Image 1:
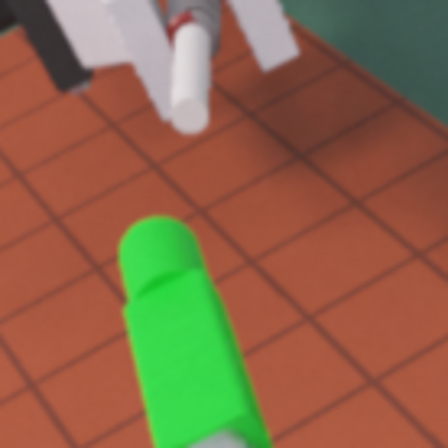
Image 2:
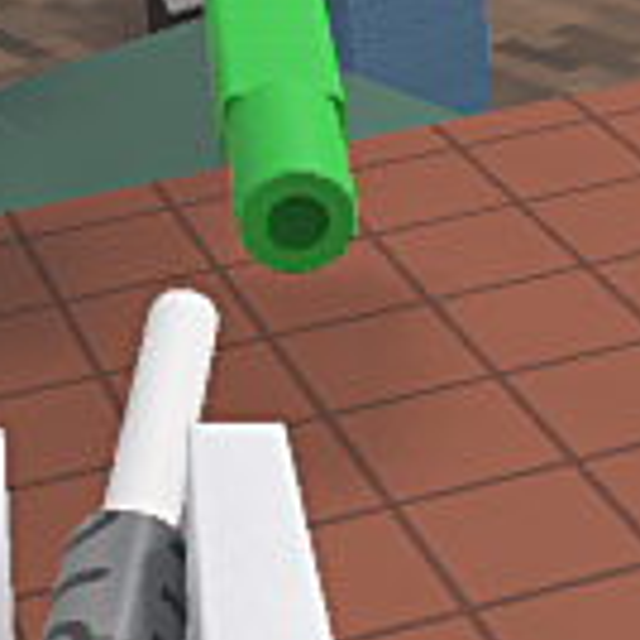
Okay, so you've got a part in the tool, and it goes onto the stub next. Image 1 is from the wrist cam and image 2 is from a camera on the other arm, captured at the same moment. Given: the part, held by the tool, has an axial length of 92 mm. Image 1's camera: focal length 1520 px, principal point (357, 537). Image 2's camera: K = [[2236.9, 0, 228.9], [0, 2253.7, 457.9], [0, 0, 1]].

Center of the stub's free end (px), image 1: (189, 115)
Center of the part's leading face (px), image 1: (159, 253)
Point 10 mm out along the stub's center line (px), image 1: (188, 145)
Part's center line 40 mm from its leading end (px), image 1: (202, 404)
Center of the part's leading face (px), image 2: (297, 223)
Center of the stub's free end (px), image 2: (183, 318)
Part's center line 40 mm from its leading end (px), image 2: (264, 20)
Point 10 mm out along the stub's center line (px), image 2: (198, 249)
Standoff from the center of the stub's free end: 25 mm
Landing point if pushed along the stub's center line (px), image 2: (271, 391)
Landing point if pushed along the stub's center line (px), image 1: (165, 171)
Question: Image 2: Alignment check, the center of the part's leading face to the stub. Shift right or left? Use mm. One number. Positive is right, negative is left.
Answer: -8
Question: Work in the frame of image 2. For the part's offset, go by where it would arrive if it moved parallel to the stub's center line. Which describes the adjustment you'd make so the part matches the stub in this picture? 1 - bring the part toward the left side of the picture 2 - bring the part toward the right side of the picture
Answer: 1
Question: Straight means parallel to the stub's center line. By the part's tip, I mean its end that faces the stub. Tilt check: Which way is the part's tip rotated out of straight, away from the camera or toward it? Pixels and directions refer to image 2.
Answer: The tip is rotated 2° toward the camera.
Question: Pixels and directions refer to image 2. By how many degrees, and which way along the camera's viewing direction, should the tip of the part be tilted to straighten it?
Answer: 2° away from the camera
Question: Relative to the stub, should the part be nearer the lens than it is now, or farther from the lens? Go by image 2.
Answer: Nearer
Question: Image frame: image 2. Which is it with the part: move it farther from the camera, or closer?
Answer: Move it closer to the camera, 5 mm.
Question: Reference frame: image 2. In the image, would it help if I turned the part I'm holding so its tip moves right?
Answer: No
